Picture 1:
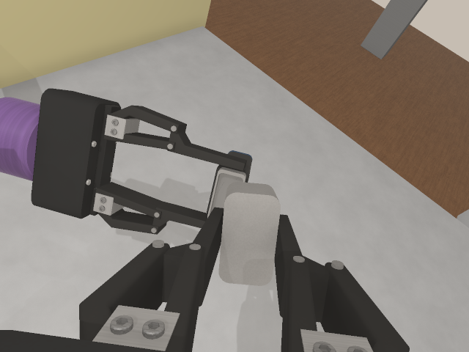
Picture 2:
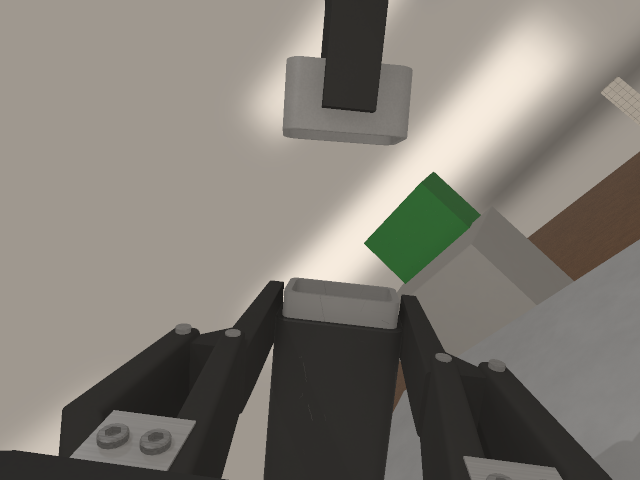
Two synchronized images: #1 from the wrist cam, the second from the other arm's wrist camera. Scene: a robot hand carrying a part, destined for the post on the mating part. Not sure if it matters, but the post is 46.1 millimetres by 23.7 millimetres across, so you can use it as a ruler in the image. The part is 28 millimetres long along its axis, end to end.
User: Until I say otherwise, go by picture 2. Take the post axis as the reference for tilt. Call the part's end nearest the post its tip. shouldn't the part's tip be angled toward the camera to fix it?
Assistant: no
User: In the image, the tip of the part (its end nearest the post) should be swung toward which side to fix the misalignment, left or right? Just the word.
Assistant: left
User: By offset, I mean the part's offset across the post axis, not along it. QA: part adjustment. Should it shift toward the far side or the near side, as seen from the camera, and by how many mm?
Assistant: Near side, 19.7 mm
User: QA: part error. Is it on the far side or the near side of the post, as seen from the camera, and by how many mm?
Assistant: Far side, 19.7 mm
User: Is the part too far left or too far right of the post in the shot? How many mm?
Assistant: Left, 6.1 mm
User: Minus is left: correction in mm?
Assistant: 6.1 mm
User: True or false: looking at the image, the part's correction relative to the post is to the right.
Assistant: True
